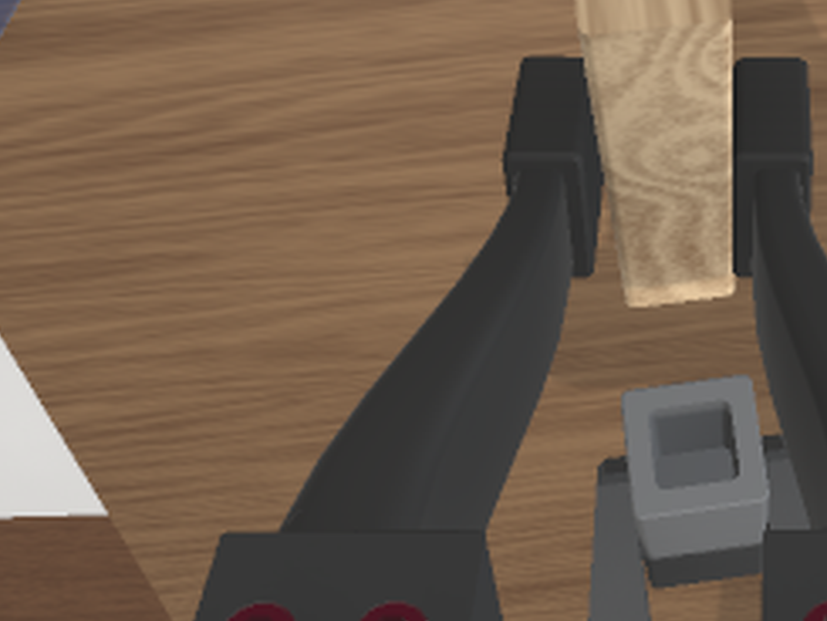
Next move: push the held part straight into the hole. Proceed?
Yes. It's lined up and straight, so push it straight in.
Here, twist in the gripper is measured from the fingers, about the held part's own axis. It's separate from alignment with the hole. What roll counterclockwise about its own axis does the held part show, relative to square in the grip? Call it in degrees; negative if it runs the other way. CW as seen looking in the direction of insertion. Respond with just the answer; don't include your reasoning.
8.2
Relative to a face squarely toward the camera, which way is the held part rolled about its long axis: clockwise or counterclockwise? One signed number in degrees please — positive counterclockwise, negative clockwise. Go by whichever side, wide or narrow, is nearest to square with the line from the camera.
2.0
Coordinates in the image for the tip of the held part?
(675, 252)
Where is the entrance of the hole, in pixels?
(693, 444)
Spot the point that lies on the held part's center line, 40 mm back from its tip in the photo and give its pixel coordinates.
(656, 57)
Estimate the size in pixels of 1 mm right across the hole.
6.4
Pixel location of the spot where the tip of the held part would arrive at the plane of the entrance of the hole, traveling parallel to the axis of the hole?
(692, 444)
